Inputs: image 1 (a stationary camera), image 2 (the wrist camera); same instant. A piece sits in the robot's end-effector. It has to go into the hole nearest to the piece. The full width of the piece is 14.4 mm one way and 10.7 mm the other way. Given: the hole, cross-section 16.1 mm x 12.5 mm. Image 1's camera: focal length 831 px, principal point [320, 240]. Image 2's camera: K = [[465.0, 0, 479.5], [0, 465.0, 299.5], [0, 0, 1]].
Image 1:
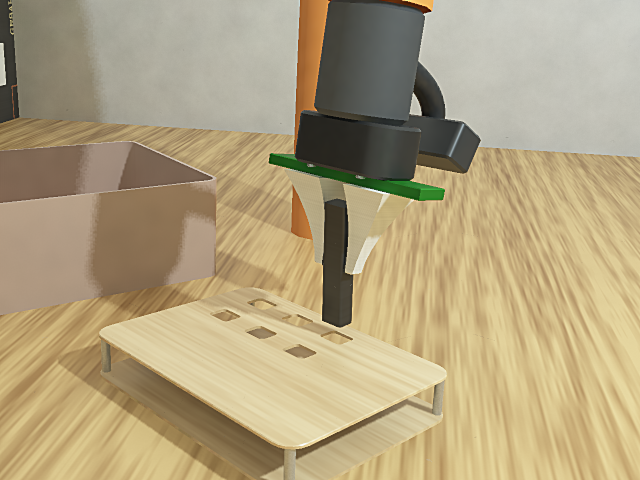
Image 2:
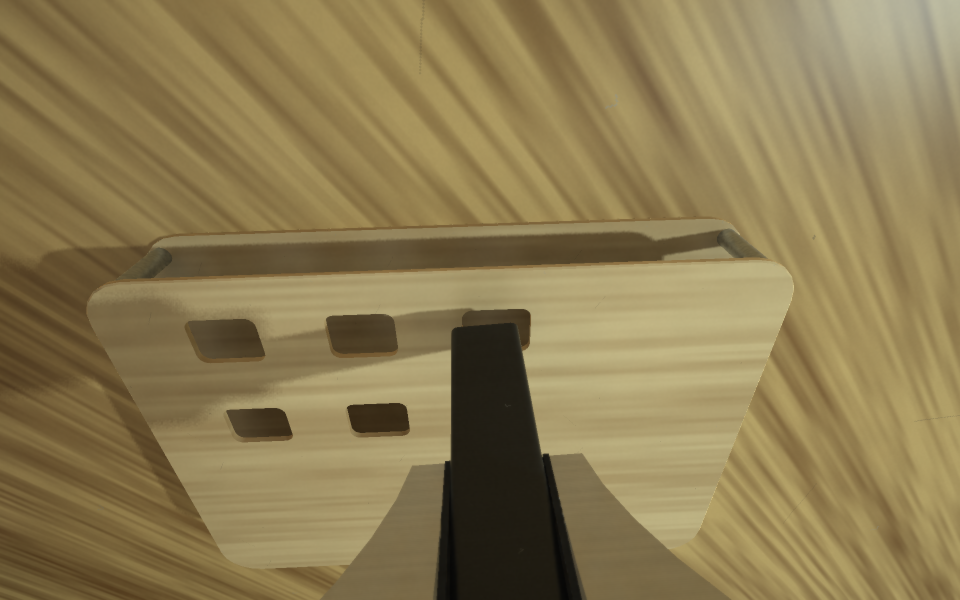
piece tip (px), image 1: [336, 321]
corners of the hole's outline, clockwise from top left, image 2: [461, 310], [531, 308], [529, 351], [463, 353]
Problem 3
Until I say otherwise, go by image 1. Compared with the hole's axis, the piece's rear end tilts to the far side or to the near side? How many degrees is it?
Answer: 2° to the near side
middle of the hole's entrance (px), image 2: [496, 331]
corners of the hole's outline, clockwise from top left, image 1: [318, 335], [334, 329], [354, 339], [339, 345]
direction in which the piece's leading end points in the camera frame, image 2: [-0.05, -0.57, 0.82]
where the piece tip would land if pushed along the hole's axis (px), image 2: [484, 323]
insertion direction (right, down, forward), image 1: [-0.04, 0.95, 0.30]
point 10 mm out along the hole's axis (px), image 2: [499, 358]
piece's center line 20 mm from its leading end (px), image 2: [491, 414]
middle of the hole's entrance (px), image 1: [336, 337]
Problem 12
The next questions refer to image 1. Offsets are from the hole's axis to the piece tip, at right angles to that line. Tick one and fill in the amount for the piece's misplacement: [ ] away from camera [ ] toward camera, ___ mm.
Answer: Away from camera, 4 mm
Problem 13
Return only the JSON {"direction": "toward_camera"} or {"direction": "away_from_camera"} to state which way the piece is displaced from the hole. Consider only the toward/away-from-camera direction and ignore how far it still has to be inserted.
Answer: {"direction": "away_from_camera"}
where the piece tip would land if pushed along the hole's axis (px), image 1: [336, 334]
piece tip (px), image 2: [485, 344]
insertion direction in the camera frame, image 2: [-0.04, -0.54, 0.84]
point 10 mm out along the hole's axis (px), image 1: [337, 320]
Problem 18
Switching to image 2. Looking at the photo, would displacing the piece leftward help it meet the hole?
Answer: No
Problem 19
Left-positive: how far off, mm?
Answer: 3 mm
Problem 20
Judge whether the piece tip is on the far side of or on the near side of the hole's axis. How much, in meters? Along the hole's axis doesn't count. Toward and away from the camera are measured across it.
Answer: 0.003 m to the near side
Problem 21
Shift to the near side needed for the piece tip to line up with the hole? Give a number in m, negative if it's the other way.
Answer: -0.003
